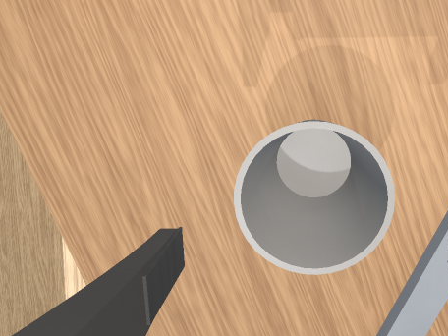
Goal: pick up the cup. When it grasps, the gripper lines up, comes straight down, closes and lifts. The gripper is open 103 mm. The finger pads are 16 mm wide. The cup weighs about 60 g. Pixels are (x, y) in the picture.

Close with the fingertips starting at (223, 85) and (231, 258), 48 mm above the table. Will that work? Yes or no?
No
